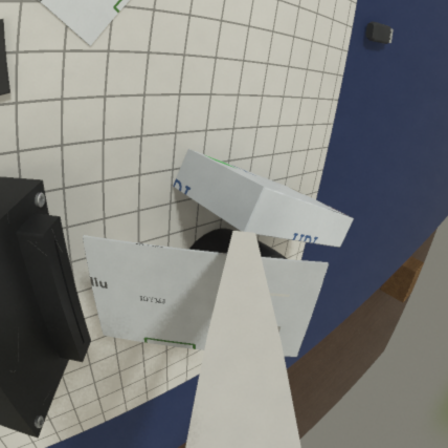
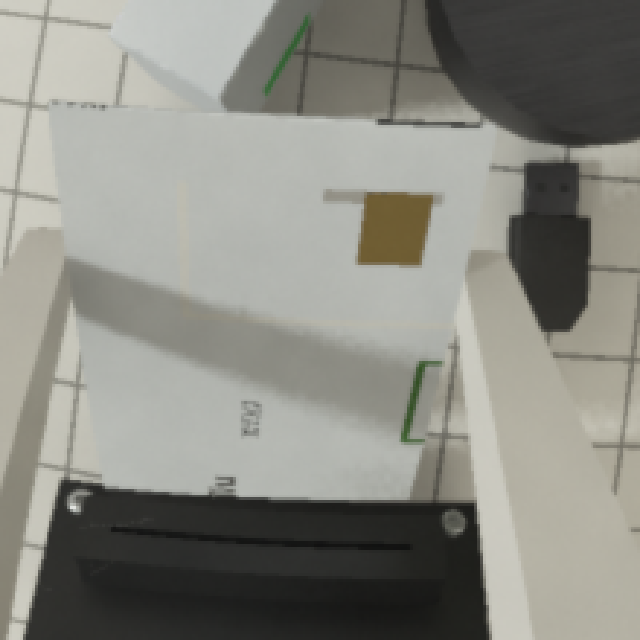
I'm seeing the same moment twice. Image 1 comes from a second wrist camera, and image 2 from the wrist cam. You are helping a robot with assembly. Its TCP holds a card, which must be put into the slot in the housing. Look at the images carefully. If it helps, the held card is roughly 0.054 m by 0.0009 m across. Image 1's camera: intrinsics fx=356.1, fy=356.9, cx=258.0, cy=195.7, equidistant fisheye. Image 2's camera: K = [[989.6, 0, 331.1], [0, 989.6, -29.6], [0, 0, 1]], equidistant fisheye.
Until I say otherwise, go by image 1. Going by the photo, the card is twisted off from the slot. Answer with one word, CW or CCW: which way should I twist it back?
CW

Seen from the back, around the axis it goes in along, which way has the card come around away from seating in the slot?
Counterclockwise

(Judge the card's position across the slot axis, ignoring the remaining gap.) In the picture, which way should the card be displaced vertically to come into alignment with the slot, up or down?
Down

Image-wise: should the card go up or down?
Down

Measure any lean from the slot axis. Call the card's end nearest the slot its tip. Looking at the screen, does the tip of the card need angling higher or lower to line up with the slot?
Lower

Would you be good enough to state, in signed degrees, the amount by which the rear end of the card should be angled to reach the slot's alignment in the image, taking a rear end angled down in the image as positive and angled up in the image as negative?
-2°

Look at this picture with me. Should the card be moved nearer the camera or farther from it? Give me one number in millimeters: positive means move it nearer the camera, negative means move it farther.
+2.7 mm

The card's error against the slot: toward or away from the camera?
Away
